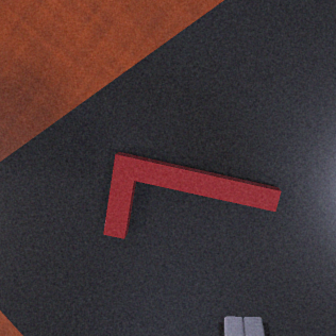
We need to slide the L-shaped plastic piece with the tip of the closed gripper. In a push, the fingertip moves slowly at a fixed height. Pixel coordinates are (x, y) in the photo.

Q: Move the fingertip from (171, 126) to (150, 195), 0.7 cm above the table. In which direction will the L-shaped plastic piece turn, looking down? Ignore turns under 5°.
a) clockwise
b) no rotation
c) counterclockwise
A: c
